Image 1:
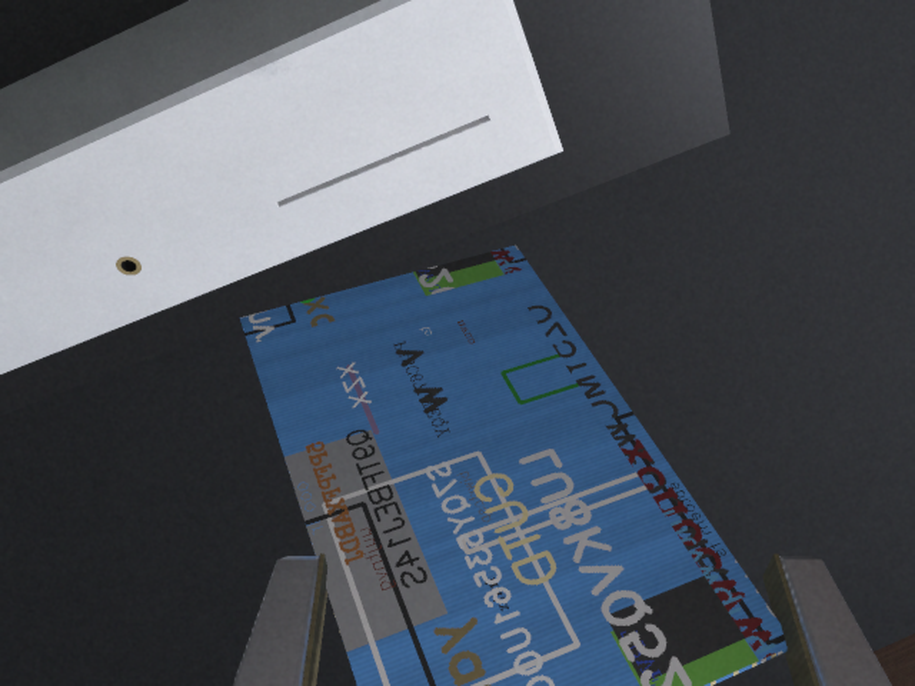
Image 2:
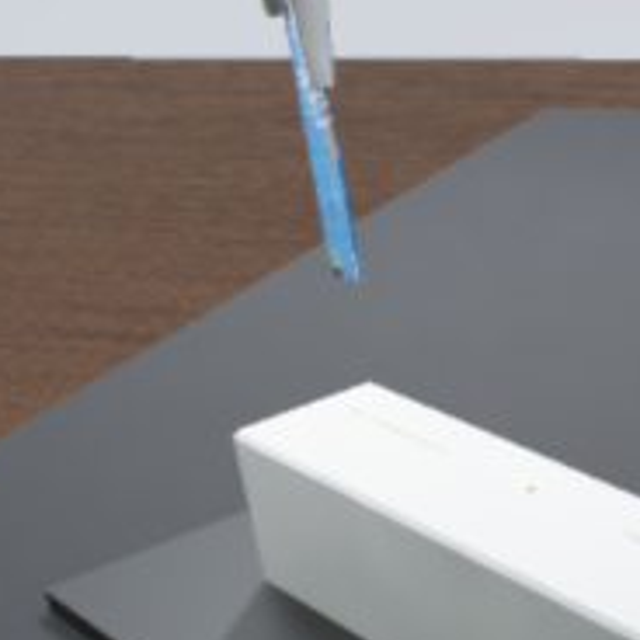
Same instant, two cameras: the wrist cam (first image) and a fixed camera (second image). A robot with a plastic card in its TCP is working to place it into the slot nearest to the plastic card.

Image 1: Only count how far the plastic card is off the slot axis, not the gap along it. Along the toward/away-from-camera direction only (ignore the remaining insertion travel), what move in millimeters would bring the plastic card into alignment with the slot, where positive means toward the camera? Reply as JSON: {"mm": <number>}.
{"mm": -6.4}

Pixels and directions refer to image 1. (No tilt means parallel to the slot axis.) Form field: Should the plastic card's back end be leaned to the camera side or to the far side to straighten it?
The back end should be leaned 2.1° to the camera side.

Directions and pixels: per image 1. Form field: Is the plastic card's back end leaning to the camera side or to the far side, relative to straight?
The back end leans 2.1° to the far side.

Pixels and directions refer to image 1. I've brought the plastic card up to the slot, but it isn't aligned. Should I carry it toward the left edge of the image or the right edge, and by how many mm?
The right edge, 1.9 mm

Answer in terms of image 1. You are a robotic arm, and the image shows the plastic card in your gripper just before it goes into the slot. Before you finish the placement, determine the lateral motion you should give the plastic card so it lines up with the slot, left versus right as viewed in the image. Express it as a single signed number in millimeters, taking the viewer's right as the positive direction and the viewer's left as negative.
+1.9 mm

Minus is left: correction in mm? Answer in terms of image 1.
1.9 mm

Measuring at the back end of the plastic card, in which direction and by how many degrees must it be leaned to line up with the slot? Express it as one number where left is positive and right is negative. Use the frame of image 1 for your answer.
+14.8°

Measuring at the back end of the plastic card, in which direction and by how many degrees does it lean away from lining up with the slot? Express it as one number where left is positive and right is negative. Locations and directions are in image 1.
-14.8°

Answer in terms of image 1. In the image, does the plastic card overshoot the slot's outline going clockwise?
Yes.
